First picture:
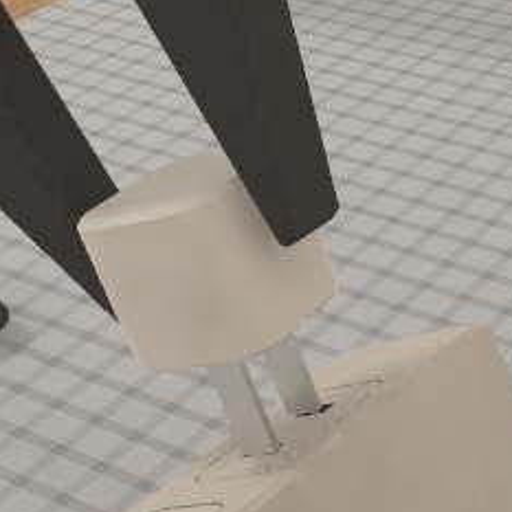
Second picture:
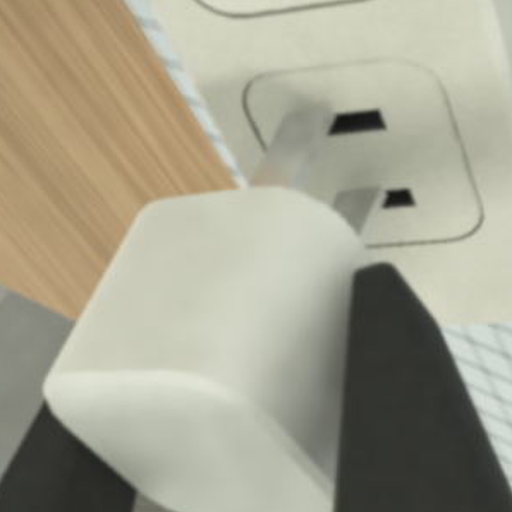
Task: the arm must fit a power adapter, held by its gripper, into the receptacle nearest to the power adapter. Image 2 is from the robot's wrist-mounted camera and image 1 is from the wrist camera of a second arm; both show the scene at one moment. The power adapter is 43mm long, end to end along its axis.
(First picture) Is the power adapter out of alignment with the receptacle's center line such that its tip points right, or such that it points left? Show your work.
Tip at x=284, y=432
30 mm back along its center line: x=213, y=261
If it were straight, that would be at x=194, y=264
The difference has a component of 18.6 px right
At about 6.65 px/mm, that's 18.6 / 6.65 = 2.8 mm
Its rear end leans asin(2.8 / 30) = 5° that way, so its tip points left
So: left

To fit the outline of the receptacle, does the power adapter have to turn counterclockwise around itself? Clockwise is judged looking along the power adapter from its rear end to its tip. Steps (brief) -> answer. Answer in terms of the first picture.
Across its tip, its midline runs from x=269, y=433 to x=300, y=431
Matched to the receptacle, that would run from x=271, y=431 to x=298, y=433
So it's rolled about 11° counterclockwise
So: no

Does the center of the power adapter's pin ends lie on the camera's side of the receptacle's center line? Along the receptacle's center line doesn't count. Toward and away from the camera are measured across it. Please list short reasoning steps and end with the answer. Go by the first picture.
The first picture: tip at x=284, y=432, receptacle at x=289, y=429
The second picture: tip at x=338, y=152, receptacle at x=366, y=162
Let g be the gap along the axis, d the offset away from the first picture's camera, and s the offset to the right in the first picture
s ≈ -0.9 mm
In the first picture it looks 0.0 mm out along the axis: 0.97 g + 0.24 d = 0.0
In the second picture it looks -3.5 mm across the axis (right is positive): 0.99 d - 0.14 s = -3.5
Solving: g = 0.9 mm, d = -3.7 mm
So: yes

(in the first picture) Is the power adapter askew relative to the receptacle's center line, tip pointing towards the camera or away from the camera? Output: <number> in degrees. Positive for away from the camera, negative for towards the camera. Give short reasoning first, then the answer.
If it were straight, the power adapter would be seen about 76° from end-on
It's seen about 68° from end-on
Its rear end leans 76 - 68 = 8° towards the camera, so its tip points away from the camera
So: 8
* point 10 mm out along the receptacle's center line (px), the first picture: x=260, y=376
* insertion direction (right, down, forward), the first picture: [0.44, 0.87, 0.24]
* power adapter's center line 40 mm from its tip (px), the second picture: x=205, y=435
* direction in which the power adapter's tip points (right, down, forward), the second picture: [0.31, -0.82, 0.47]
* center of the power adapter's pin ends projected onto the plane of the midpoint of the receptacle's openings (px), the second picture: x=339, y=147
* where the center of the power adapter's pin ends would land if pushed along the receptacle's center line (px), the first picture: x=287, y=437
